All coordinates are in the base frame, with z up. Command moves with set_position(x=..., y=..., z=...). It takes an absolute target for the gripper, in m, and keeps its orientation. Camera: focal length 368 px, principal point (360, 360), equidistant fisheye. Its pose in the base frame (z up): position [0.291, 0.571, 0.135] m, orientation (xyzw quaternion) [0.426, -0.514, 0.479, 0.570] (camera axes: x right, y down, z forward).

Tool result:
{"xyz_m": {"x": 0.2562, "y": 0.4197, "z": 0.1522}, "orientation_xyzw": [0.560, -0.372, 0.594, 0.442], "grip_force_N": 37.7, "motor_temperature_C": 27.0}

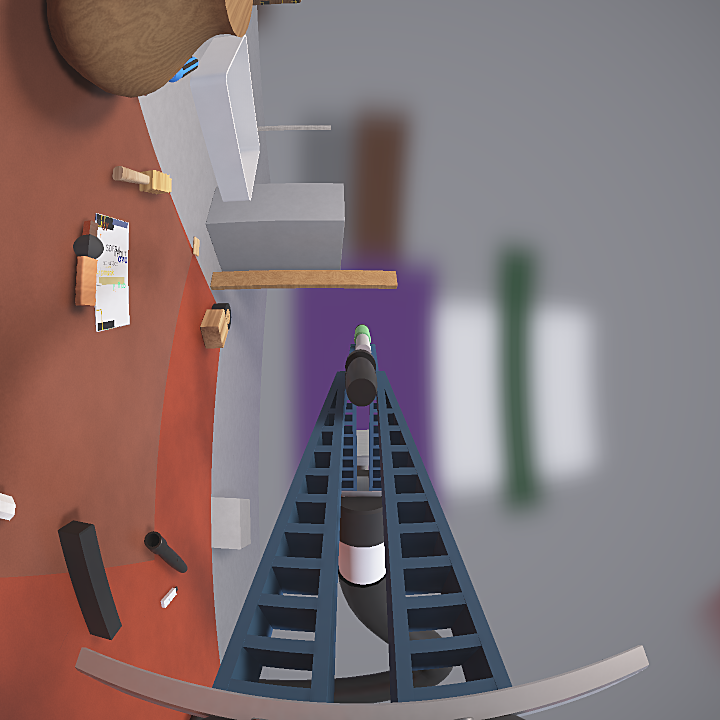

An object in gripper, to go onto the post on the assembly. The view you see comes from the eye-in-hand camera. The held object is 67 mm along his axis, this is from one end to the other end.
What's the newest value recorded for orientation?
[0.560, -0.372, 0.594, 0.442]

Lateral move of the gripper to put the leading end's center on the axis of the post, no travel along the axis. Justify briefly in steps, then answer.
Now at {"x": 0.2562, "y": 0.4197, "z": 0.1522}
Move by {"x": -0.0008, "y": 0.0002, "z": 0.0019}
x: 0.2562 - 0.0008 = 0.2554
y: 0.4197 + 0.0002 = 0.4199
z: 0.1522 + 0.0019 = 0.1541
Final answer: set_position(x=0.2554, y=0.4199, z=0.1541)
